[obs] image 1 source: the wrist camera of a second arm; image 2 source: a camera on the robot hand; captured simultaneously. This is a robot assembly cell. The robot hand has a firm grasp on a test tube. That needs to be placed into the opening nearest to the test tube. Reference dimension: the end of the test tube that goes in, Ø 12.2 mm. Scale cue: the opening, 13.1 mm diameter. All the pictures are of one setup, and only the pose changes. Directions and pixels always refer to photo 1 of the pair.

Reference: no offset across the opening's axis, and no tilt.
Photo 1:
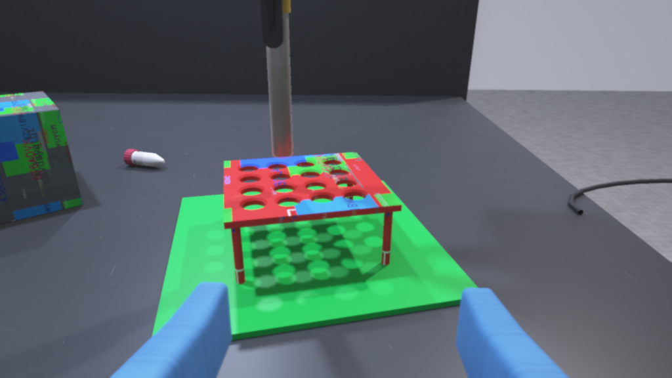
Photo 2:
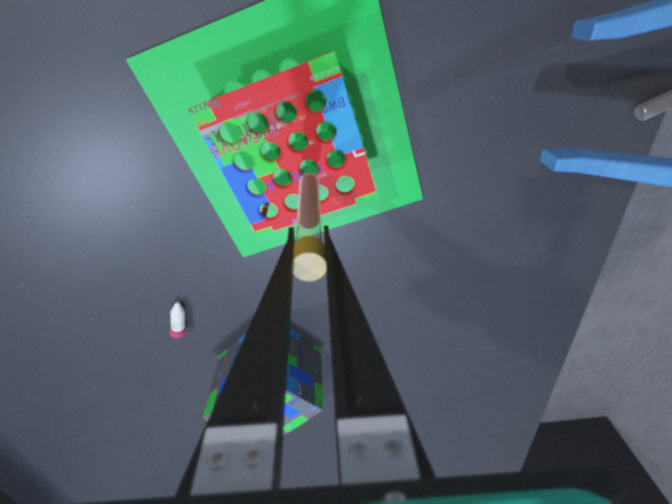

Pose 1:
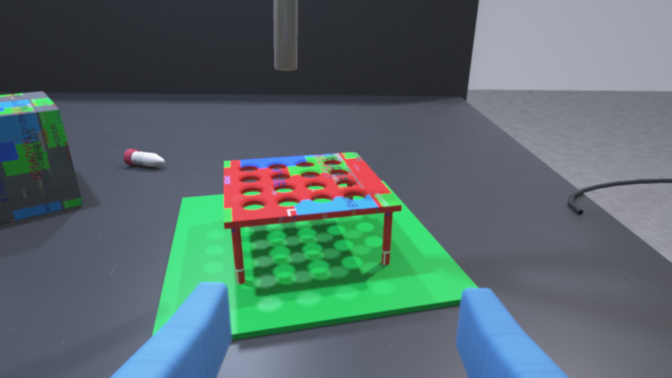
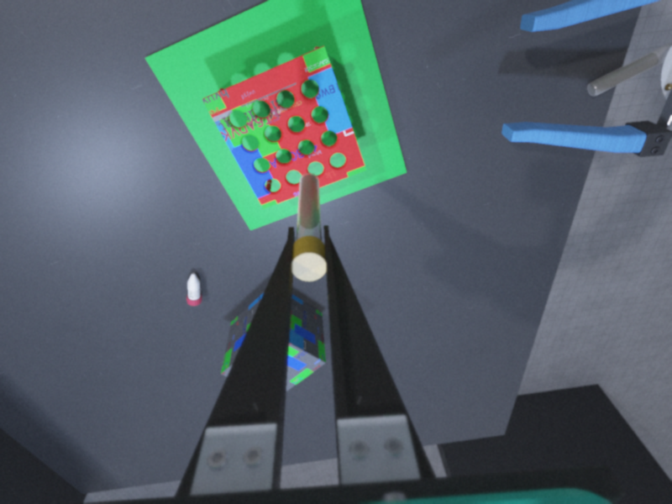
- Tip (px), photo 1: [285, 69]
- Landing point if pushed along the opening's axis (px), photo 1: [290, 187]
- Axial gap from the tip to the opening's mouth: 6.9 cm

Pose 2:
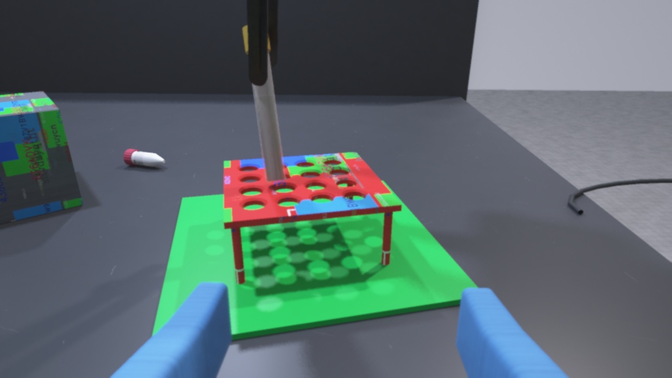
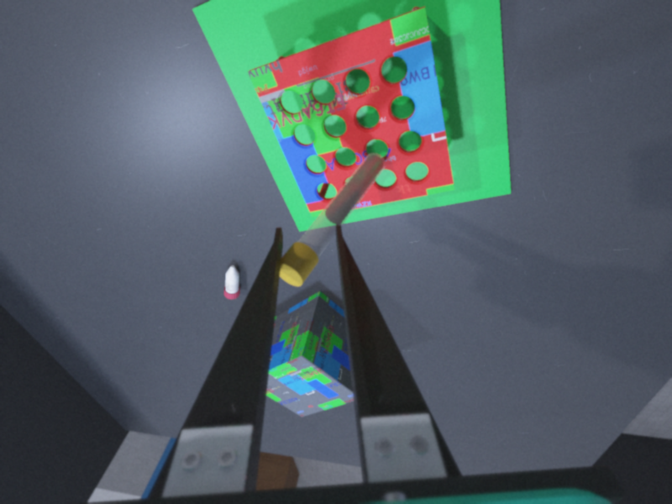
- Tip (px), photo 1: [275, 181]
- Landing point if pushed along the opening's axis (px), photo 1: [276, 187]
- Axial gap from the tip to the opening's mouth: 0.3 cm

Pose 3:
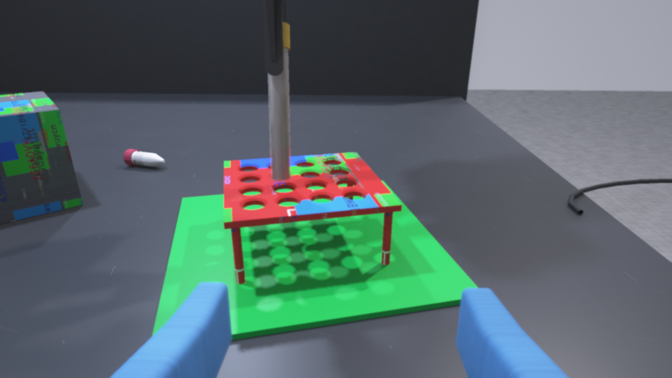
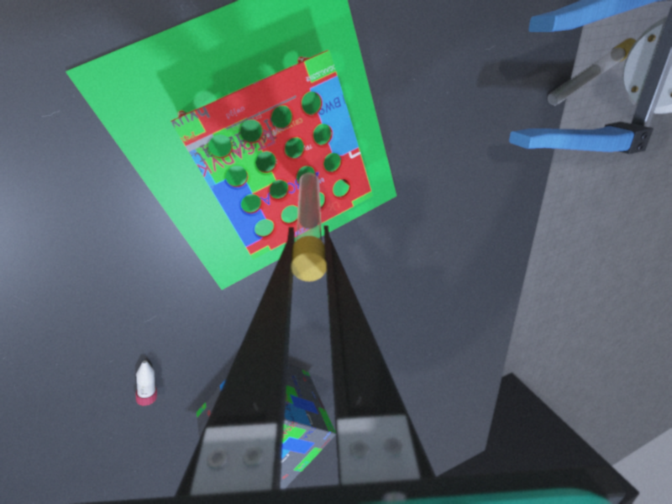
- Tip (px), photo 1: [281, 180]
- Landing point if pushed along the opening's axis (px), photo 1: [281, 187]
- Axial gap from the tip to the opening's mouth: 0.4 cm
